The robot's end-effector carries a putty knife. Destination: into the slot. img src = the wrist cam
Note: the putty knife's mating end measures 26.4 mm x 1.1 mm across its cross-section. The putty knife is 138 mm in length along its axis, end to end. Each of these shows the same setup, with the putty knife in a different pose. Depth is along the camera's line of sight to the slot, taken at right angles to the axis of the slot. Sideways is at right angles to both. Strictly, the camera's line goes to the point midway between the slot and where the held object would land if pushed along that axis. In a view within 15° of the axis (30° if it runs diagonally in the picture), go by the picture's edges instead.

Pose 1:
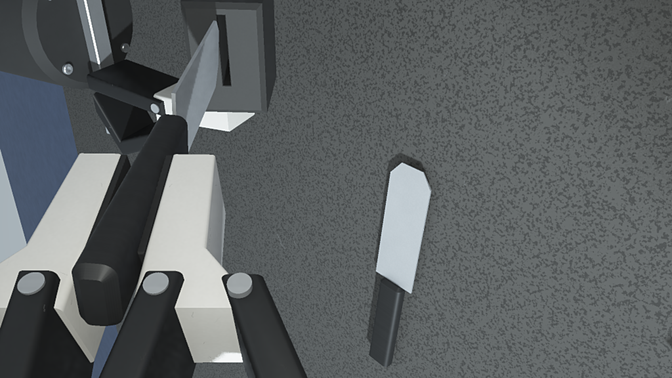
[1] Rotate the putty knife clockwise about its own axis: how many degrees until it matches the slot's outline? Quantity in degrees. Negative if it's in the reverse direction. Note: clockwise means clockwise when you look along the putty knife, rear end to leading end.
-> -6
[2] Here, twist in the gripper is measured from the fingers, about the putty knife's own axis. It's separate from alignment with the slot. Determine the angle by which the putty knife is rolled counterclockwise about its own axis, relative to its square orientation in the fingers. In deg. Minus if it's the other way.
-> -6
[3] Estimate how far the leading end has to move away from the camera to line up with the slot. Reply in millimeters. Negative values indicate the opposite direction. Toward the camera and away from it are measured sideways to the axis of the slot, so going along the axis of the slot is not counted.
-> 0.1
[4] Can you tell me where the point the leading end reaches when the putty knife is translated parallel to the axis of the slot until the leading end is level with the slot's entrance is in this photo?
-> (218,47)
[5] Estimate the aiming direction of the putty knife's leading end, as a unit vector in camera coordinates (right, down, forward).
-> [-0.02, -0.56, 0.83]

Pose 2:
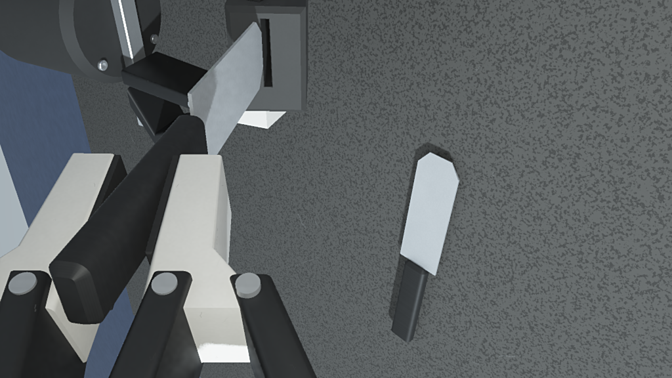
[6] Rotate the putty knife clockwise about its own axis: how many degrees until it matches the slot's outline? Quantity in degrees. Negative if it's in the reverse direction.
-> 0
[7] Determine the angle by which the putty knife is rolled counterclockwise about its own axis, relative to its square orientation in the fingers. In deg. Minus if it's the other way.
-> 0
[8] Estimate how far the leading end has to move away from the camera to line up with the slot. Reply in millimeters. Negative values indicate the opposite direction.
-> 2.5
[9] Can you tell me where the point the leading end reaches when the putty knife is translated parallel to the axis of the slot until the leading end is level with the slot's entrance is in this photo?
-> (262,47)
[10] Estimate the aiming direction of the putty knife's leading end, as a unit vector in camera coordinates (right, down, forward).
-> [0.13, -0.55, 0.83]

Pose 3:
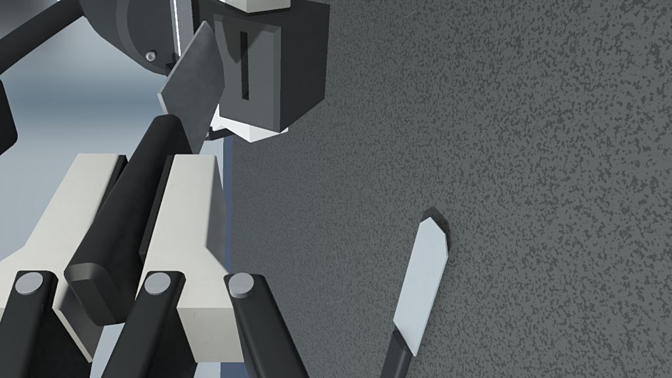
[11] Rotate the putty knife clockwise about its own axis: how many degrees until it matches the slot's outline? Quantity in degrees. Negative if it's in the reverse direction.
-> 12
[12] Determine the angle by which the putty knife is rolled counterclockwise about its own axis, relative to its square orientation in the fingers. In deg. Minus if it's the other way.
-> 10
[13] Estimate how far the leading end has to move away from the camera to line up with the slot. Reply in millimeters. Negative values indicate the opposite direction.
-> -2.0
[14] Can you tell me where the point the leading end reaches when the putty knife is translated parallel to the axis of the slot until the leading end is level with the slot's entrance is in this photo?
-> (228,43)
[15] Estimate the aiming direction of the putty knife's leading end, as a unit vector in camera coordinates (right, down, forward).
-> [-0.02, -0.56, 0.83]

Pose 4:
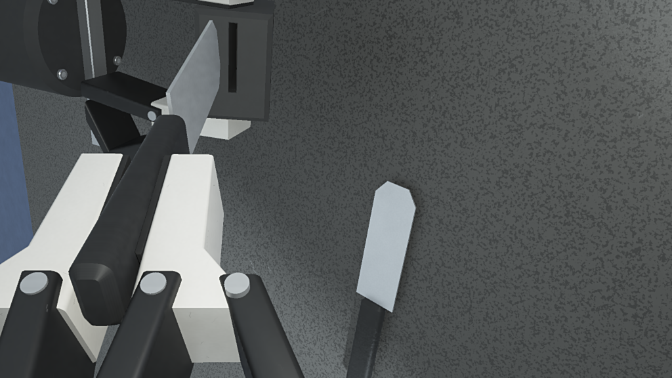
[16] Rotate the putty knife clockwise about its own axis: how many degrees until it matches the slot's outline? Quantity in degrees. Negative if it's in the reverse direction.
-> 5
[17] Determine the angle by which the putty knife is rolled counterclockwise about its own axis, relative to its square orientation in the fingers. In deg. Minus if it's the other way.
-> 0
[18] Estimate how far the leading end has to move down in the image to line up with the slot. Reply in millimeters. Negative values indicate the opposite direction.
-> 5.8
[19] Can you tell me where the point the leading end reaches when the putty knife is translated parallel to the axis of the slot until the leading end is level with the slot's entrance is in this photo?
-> (219,44)
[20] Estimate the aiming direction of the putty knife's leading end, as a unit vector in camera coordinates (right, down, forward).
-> [-0.02, -0.56, 0.83]

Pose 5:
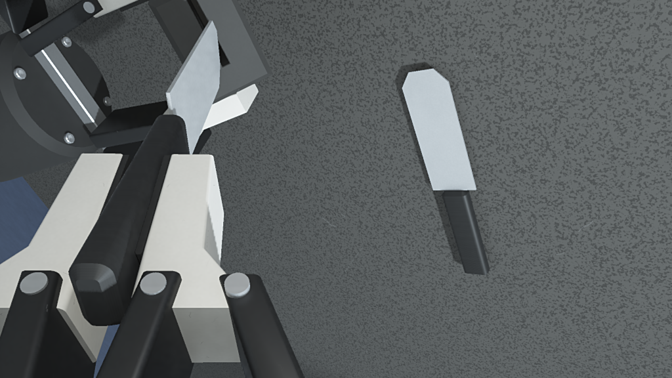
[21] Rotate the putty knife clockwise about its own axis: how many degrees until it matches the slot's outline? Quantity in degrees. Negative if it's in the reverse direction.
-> -23
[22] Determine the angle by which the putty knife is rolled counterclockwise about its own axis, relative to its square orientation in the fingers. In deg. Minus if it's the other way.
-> 0
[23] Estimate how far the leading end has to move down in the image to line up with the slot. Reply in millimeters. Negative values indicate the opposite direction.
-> -5.5
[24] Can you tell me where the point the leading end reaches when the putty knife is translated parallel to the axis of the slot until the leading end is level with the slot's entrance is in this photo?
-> (217,46)
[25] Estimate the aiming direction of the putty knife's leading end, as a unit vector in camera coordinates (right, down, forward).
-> [-0.02, -0.56, 0.83]

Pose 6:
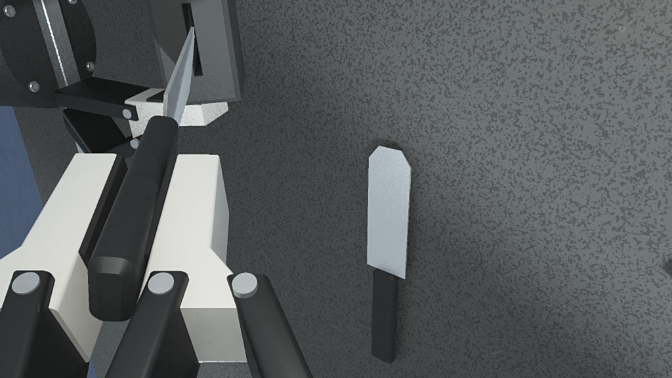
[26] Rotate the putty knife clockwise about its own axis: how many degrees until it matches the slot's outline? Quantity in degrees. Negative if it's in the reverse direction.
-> -15
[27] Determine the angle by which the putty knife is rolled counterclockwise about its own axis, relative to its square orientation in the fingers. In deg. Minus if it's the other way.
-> -11
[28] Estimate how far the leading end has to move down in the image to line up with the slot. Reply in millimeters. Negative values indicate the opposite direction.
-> -4.2
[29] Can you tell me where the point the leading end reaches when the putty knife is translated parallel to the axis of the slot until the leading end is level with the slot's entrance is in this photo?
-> (194,51)
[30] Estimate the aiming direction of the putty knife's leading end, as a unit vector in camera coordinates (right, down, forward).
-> [-0.12, -0.53, 0.84]

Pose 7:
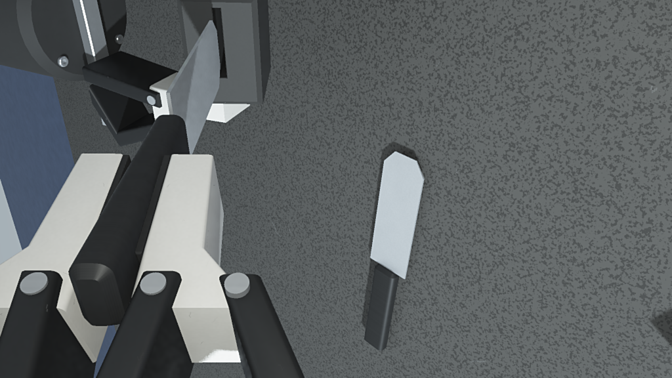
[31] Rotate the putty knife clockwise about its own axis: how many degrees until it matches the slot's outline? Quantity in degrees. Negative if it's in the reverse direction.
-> 0
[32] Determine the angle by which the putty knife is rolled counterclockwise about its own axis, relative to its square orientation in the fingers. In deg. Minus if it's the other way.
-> 0
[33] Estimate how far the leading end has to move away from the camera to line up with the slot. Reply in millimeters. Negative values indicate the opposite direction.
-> 0.0
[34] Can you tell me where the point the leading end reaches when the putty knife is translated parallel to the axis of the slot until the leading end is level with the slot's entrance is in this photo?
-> (219,44)
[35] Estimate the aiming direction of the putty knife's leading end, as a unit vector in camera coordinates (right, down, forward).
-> [-0.02, -0.56, 0.83]

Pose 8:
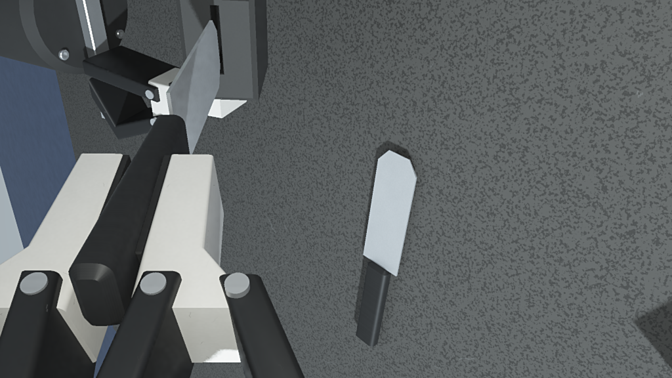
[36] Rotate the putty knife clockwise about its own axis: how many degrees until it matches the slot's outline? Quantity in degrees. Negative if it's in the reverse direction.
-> 1
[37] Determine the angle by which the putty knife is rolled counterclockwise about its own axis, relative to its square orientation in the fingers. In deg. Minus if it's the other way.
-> 0
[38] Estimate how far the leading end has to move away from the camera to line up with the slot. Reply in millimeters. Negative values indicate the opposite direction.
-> 1.4
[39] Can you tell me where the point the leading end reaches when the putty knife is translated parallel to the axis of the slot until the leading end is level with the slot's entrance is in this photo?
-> (222,40)
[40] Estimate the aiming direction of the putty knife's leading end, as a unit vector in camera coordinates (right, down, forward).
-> [-0.02, -0.56, 0.83]
